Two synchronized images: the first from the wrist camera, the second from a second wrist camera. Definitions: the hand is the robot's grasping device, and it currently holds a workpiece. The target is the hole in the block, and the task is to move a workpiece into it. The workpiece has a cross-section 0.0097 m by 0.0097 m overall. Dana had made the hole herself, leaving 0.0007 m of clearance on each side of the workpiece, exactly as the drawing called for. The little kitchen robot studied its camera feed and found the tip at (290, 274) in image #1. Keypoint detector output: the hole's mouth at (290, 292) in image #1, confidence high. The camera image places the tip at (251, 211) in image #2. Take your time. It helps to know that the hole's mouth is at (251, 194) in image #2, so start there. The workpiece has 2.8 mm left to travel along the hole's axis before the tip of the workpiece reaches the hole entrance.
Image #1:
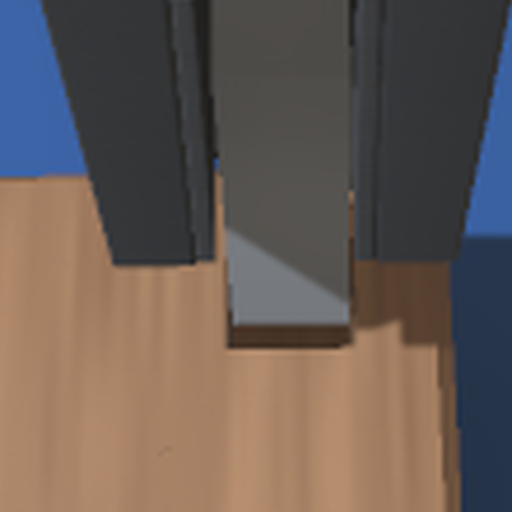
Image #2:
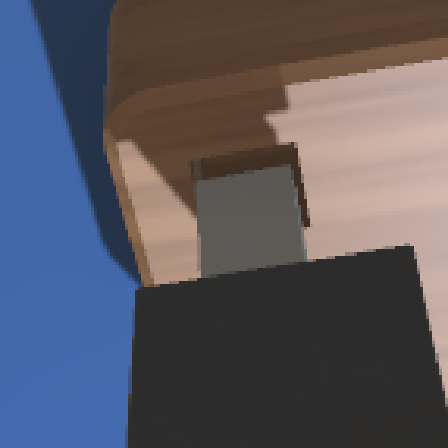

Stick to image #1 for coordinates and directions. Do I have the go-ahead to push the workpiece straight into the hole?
Yes. It's lined up and straight, so push it straight in.
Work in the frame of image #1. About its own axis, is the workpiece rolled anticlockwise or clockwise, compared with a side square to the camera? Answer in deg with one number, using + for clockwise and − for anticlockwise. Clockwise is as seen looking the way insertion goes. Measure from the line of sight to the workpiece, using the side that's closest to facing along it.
1
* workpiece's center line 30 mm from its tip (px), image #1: (282, 59)
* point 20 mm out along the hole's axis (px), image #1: (286, 161)
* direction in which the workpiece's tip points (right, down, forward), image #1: [0.02, 0.41, 0.91]
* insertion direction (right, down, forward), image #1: [0.02, 0.41, 0.91]
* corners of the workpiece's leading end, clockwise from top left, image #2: (195, 181), (290, 164), (304, 239), (213, 255)
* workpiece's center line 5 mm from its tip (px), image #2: (254, 241)
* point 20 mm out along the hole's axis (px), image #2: (263, 321)
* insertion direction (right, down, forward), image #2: [-0.01, -0.65, 0.76]
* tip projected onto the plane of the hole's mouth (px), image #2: (249, 194)
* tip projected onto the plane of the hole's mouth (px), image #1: (290, 291)
